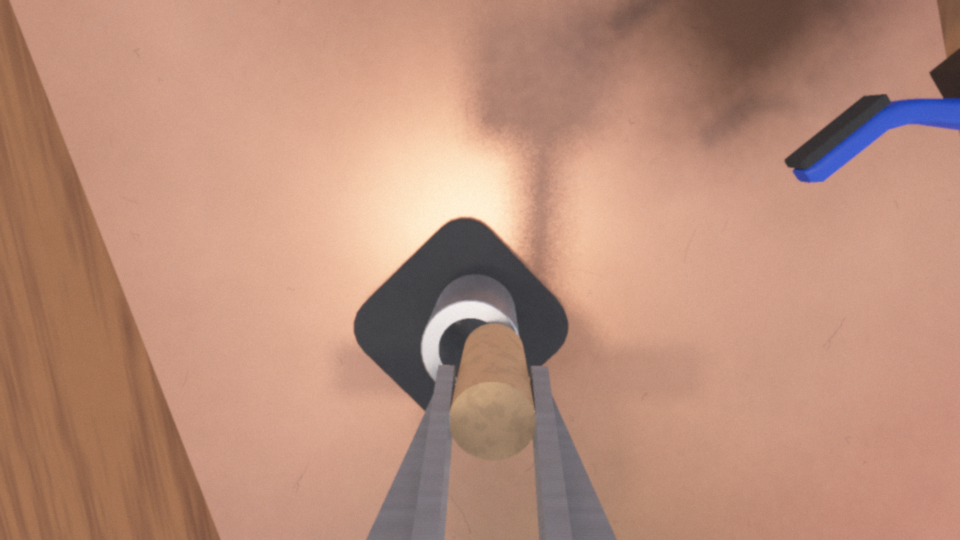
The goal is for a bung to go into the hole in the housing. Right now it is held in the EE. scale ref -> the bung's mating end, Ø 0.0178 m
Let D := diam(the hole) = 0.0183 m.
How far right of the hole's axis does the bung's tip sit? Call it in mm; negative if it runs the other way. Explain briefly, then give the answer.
Tip at [493, 351], hole at [470, 349]
Gap along the axis ≈ 1.3 mm
Pushed straight in, it lands at [493, 350]
Its miss has a component of 23.0 px right
Scale that way ≈ 3.58 px/mm
Offset = 23.0 / 3.58 = 6.4 mm
So: 6.4
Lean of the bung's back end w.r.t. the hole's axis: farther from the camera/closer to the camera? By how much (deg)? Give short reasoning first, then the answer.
If it were straight, the bung would be seen about 17° from end-on
It's seen about 23° from end-on
Its back end leans 23 - 17 = 6° farther from the camera, so its tip points closer to the camera
So: 6° farther
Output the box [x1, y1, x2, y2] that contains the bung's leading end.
[464, 323, 523, 378]
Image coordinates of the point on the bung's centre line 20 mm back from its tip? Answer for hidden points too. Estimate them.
[493, 383]
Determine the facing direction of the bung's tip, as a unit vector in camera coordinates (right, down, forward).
[0.03, -0.26, 0.96]
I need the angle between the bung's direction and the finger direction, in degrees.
16
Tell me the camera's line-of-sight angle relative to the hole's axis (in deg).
17
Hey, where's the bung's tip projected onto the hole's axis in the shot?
[470, 350]
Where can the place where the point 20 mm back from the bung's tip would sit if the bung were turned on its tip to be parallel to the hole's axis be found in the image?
[493, 375]
